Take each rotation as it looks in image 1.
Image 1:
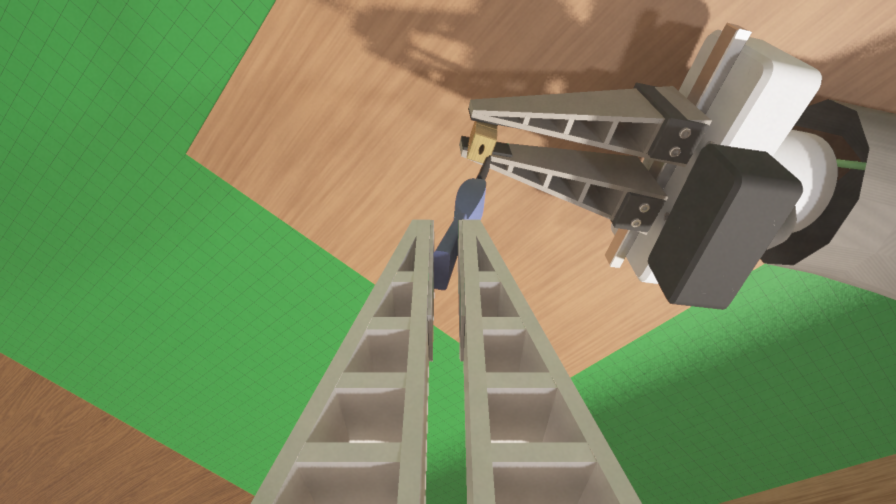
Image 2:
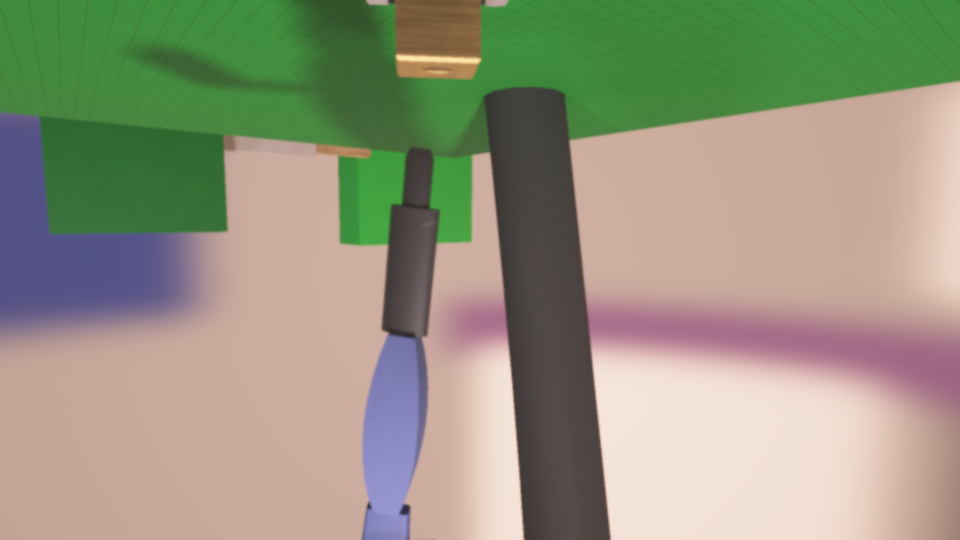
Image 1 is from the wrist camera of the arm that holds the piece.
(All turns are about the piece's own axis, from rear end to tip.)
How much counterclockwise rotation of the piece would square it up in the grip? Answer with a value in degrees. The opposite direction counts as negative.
+4
